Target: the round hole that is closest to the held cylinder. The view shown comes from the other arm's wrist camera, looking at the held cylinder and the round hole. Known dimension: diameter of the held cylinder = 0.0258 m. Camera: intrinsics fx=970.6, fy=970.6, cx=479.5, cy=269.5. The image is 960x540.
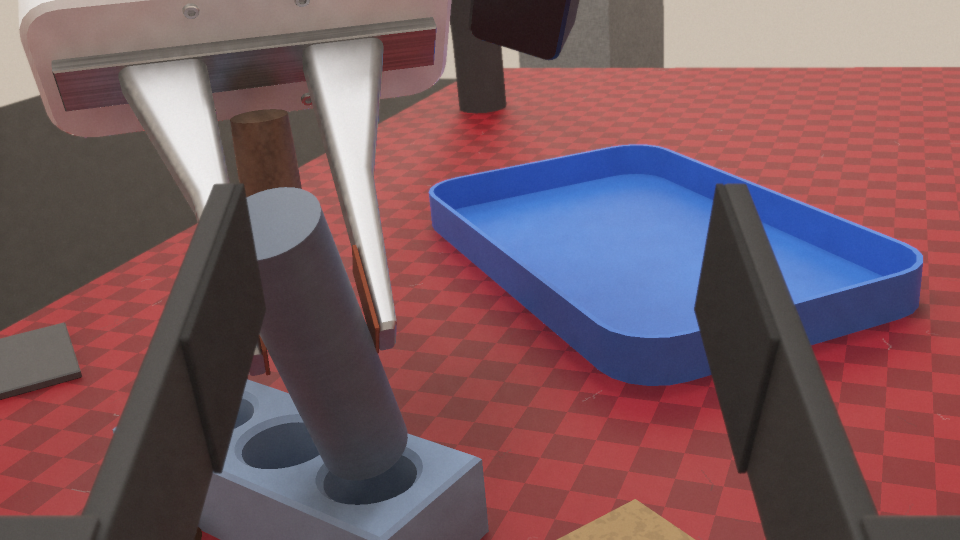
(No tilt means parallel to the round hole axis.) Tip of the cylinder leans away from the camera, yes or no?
Yes
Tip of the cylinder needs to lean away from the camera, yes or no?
No
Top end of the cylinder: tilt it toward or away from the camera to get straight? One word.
away
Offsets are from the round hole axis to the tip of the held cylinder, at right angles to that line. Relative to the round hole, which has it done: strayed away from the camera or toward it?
away
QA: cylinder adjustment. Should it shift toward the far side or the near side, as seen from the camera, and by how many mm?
Near side, 4.3 mm
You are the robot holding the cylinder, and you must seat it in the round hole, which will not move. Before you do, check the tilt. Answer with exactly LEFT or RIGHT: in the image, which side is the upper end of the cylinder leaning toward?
LEFT
